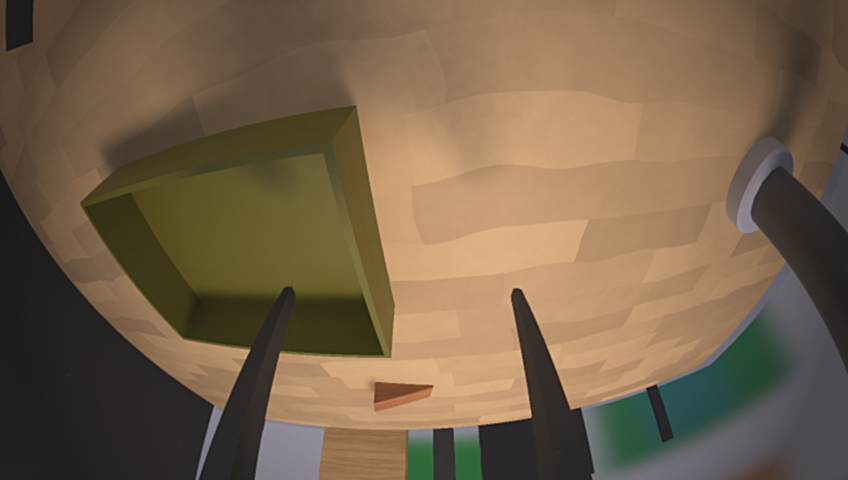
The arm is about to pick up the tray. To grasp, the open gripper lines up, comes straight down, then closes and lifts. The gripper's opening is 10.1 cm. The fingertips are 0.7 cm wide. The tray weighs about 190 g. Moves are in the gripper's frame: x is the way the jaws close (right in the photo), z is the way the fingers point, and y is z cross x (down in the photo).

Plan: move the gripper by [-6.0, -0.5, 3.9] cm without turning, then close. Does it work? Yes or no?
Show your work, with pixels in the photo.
Open fingertips: [226, 230] and [386, 228]
Their height above the table: 2.1 cm
Way in: clear.
The fingers overlap it by 2.6 cm from their tips.
Width at the pads: 0.4 cm
Once gripped, the pads press on it about 5° from head-on.
Weight: about 190 g
Center of mass: [235, 251], 10.0 cm horizontally from the middle of where it's gripped
The pads can hold that.
Answer: Yes

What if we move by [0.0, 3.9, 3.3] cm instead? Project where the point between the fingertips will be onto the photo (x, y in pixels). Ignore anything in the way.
[406, 291]

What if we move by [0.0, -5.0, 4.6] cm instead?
[401, 142]
